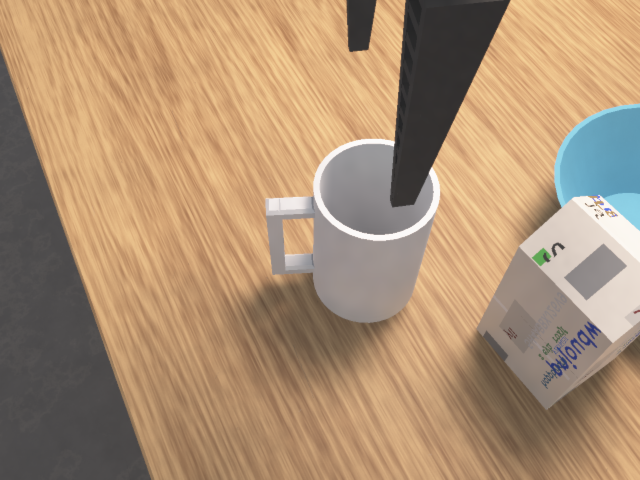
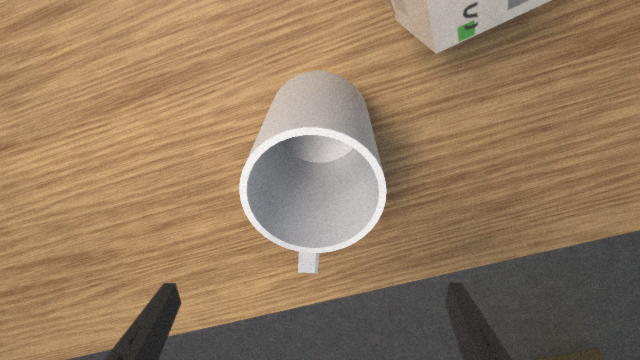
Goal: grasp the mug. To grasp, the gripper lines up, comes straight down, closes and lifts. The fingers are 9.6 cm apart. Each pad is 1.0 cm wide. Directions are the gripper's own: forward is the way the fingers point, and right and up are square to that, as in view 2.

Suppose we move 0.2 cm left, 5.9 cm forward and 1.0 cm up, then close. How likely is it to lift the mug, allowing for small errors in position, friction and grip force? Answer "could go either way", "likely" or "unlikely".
could go either way
